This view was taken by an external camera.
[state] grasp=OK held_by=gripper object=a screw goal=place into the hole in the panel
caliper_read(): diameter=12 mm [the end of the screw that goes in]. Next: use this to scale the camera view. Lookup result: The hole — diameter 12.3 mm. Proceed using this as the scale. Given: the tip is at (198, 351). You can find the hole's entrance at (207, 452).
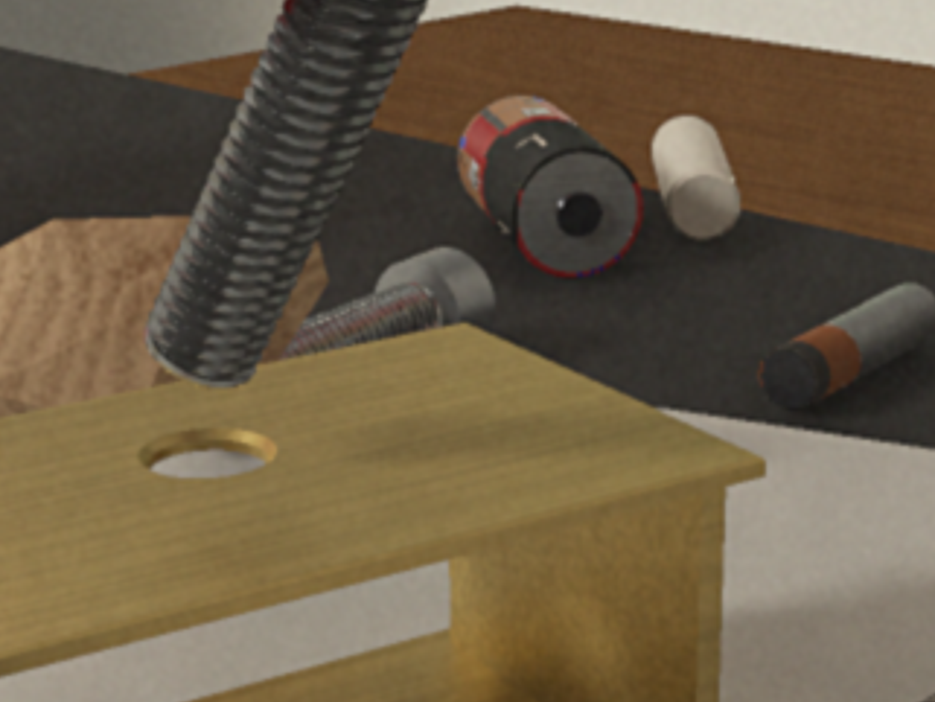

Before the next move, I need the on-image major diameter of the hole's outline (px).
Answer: 121

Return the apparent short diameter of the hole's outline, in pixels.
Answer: 43

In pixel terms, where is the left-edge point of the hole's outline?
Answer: (146, 455)

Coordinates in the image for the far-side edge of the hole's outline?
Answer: (206, 431)

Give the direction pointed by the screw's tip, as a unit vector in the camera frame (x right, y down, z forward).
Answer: [-0.37, 0.73, 0.57]

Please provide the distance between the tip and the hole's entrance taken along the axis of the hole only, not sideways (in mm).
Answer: 11.3

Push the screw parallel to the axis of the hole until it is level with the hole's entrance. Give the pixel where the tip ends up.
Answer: (204, 459)

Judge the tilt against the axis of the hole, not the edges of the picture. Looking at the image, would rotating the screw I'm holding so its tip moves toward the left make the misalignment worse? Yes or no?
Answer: Yes

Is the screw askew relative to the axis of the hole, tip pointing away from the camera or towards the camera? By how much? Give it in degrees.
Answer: 20 degrees away

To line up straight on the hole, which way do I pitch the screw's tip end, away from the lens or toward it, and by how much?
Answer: Toward the lens, 20°

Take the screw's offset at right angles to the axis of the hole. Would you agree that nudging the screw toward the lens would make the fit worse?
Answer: Yes

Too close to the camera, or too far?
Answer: Too close.

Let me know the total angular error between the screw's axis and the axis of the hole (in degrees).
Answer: 30
